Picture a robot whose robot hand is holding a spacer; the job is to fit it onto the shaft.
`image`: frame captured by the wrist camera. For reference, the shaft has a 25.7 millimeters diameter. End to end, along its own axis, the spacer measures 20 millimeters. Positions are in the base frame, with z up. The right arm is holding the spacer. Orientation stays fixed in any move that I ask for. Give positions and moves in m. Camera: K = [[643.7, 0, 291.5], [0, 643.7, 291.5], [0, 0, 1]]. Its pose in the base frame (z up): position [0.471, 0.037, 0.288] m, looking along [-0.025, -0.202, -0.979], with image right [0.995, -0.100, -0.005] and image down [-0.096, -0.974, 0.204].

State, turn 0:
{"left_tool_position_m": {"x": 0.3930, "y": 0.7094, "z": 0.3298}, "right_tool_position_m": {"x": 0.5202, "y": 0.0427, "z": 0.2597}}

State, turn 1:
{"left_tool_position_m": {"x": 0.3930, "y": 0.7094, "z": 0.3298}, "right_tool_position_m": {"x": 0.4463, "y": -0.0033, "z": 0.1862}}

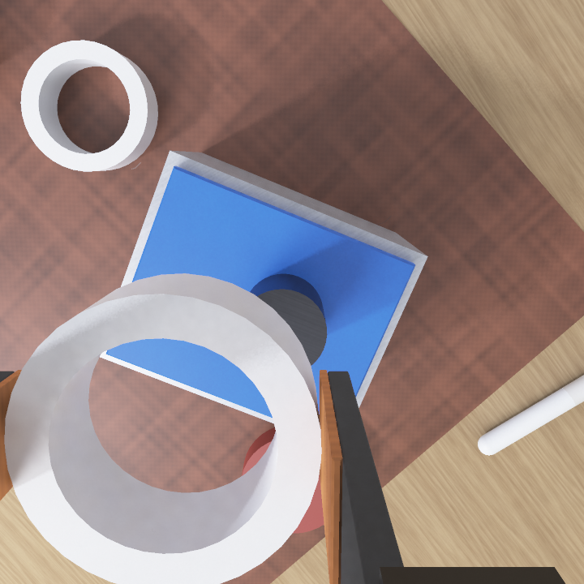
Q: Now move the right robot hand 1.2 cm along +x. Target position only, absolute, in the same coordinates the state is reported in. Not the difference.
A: {"x": 0.4583, "y": -0.0033, "z": 0.1862}
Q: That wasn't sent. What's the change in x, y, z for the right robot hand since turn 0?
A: {"x": -0.0739, "y": -0.0460, "z": -0.0735}
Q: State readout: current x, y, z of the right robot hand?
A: {"x": 0.4463, "y": -0.0033, "z": 0.1862}
